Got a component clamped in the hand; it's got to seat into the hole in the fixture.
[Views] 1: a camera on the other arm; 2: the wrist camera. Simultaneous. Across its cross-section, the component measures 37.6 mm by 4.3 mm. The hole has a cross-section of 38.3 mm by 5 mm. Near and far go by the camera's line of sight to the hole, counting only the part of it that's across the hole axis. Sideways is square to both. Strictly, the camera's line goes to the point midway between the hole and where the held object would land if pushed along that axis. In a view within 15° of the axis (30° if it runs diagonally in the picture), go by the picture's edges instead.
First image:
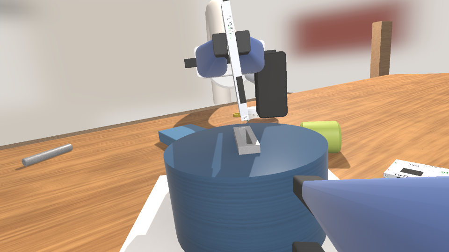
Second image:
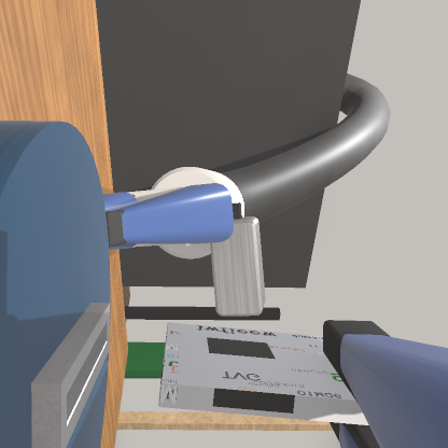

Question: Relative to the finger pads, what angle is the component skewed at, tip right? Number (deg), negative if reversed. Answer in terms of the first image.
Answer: +5
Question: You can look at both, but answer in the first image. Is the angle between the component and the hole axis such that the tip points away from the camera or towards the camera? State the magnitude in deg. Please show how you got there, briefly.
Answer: If it were straight, the component would be seen about 79° from end-on
It's seen about 78° from end-on
Its back end leans 79 - 78 = 1° towards the camera, so its tip points away from the camera
So: away, 1°
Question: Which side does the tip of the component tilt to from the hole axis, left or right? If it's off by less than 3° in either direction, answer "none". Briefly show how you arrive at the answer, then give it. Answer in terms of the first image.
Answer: Tip at (243, 113)
50 mm back along its center line: (229, 30)
If it were straight, that would be at (236, 29)
The difference has a component of 7.5 px left
At about 1.73 px/mm, that's 7.5 / 1.73 = 4.3 mm
Its back end leans asin(4.3 / 50) = 5° that way, so its tip points right
So: right
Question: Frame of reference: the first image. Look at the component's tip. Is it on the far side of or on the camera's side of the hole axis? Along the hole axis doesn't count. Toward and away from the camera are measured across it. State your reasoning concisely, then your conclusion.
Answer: The first image: tip at (243, 113), hole at (244, 134)
The second image: tip at (163, 356), hole at (91, 362)
Let g be the gap along the axis, d the offset away from the first image's camera, and s the offset to the right in the first image
s ≈ 0.1 mm
In the first image it looks 13.4 mm out along the axis: 0.96 g + 0.28 d = 13.4
In the second image it looks 15.6 mm out along the axis: 0.98 g - 0.18 d - 0.06 s = 15.6
Solving: g = 15.2 mm, d = -4.1 mm
So: camera's side
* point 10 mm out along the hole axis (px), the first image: (243, 120)
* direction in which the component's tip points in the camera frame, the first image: [0.18, 0.95, 0.25]
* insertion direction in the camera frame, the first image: [0.10, 0.97, 0.24]
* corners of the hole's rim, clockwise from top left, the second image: (107, 321), (107, 340), (67, 423), (67, 394)
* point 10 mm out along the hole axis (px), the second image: (138, 362)
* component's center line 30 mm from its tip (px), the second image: (298, 368)
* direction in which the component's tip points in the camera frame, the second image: [-1.00, -0.10, -0.02]
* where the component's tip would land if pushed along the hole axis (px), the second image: (95, 356)
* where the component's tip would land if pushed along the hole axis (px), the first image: (245, 136)
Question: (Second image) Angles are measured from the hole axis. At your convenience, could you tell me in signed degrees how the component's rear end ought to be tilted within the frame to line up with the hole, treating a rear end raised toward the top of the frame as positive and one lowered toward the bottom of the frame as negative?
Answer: +4°
